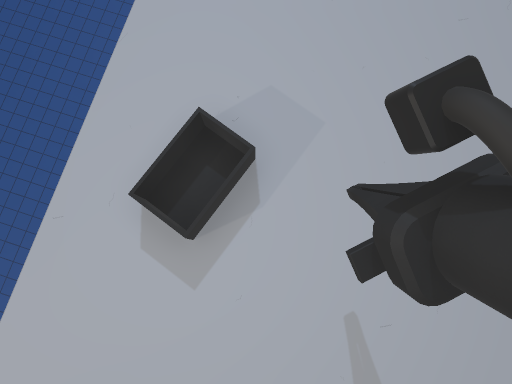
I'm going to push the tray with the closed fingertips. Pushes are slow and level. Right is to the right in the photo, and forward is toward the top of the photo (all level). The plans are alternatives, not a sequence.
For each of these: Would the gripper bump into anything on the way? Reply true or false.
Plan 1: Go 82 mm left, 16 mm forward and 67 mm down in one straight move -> false
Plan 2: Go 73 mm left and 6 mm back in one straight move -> false
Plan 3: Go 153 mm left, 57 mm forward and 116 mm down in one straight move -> true
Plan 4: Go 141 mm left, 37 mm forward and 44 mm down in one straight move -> false
